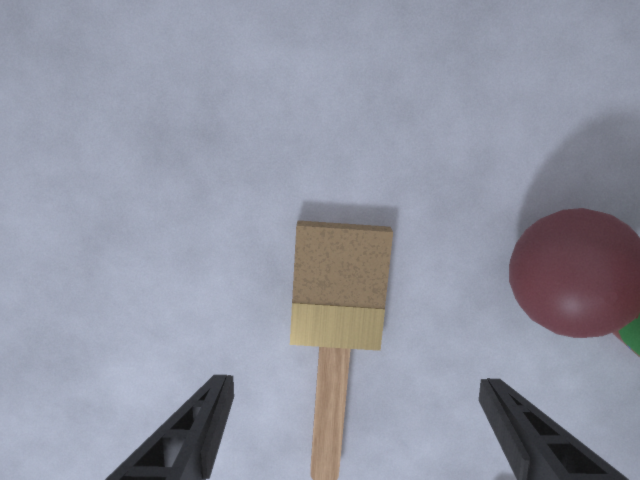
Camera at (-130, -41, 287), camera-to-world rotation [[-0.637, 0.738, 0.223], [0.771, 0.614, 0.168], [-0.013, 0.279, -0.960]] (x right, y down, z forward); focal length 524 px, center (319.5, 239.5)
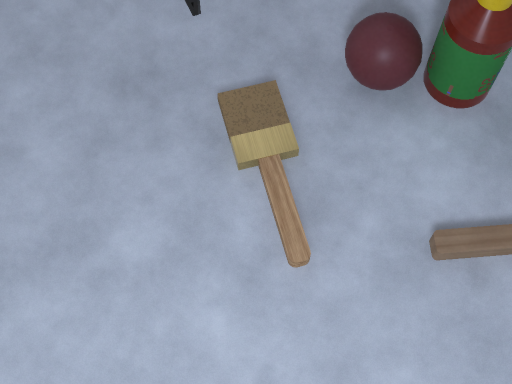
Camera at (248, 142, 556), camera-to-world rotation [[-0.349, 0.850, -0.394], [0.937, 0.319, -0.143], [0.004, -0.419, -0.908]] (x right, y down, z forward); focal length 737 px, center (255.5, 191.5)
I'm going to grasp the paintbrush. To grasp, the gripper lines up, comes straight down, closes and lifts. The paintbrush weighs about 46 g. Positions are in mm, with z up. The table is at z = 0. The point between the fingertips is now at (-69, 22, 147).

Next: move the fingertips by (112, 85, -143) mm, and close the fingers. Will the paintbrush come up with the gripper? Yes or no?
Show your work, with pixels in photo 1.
Open fingertips: (272, 457) and (388, 459)
Their height above the table: 4 mm
Way in: clear.
The fingers overlap it by 8 mm from their tips.
Width at the pads: 17 mm
Once gripped, the pads press on it head-on.
Weight: about 46 g
Center of mass: (335, 333), 89 mm horizontally from the middle of where it's gripped
The pads can hold that.
Answer: Yes
